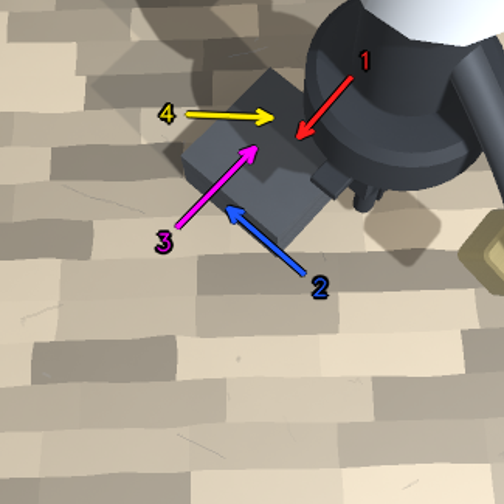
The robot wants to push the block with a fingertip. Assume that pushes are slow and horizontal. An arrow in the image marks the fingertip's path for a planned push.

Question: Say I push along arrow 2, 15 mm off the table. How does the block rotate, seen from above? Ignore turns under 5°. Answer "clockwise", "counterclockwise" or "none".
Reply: clockwise
